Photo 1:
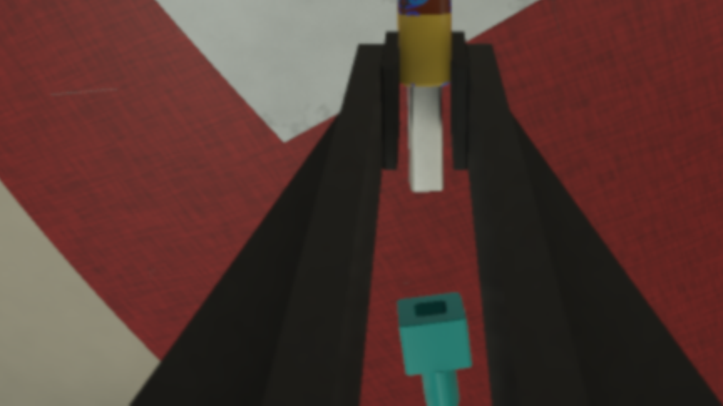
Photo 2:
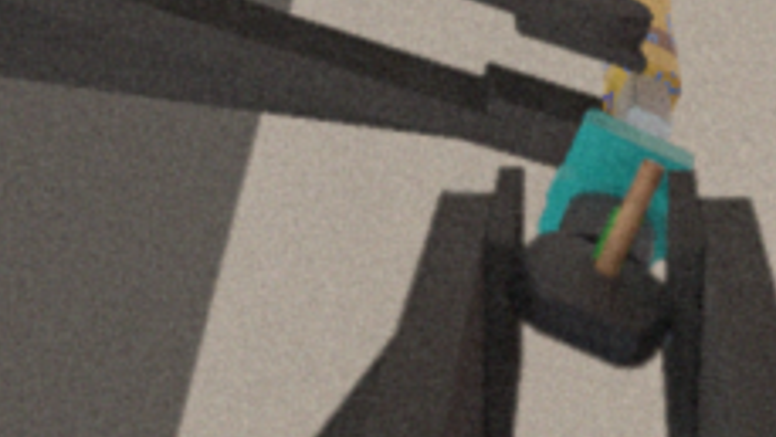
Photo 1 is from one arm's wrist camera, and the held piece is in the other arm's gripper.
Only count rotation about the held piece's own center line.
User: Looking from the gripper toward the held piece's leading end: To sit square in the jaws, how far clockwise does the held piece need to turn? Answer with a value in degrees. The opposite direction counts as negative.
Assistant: -23
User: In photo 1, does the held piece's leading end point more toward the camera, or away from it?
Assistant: Toward
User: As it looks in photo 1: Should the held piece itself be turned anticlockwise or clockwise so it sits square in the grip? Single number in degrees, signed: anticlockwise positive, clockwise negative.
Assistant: -23
